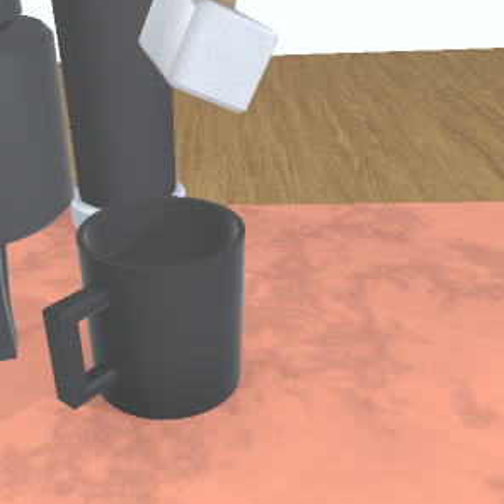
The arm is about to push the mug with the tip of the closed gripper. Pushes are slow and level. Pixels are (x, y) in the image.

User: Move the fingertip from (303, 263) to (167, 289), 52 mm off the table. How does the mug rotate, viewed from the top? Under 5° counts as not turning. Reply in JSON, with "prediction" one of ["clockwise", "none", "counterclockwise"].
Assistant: {"prediction": "none"}
